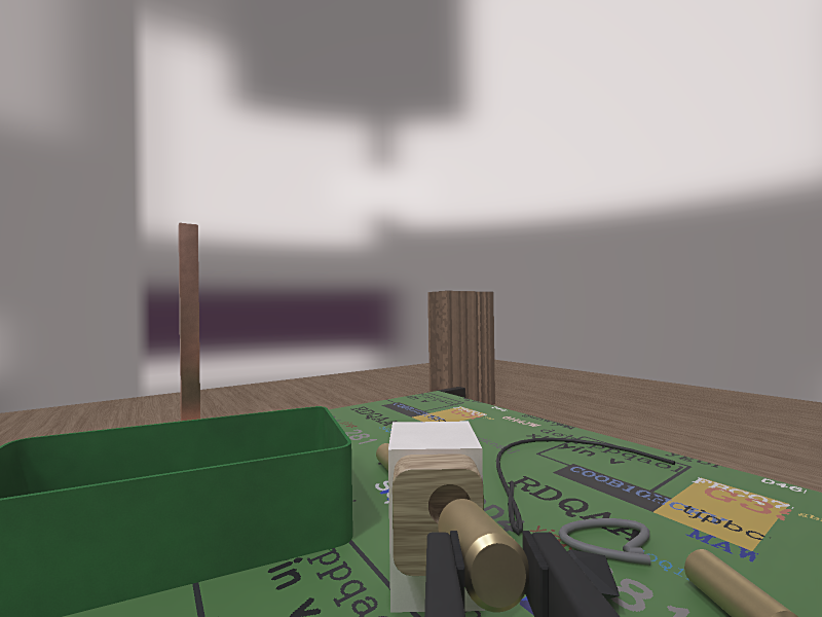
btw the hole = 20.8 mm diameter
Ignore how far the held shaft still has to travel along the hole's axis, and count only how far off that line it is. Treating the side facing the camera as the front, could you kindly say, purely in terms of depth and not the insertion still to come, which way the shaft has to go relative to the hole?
Toward the back
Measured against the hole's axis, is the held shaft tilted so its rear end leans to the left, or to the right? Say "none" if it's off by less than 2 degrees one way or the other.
Right
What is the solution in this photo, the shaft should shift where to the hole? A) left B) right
A
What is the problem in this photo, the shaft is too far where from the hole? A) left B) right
B
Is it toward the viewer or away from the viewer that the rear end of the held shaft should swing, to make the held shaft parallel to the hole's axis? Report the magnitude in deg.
13 degrees away
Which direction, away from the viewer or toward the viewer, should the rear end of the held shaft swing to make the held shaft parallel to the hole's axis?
Away
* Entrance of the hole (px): (449, 505)
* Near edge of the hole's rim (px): (445, 484)
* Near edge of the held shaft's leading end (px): (456, 503)
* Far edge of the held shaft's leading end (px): (466, 545)
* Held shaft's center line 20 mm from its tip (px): (473, 541)
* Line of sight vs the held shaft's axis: 19 degrees
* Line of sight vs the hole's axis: 28 degrees
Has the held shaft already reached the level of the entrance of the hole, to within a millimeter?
No
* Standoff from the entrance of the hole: 27 mm
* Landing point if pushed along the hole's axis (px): (453, 492)
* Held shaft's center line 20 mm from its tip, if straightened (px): (469, 556)
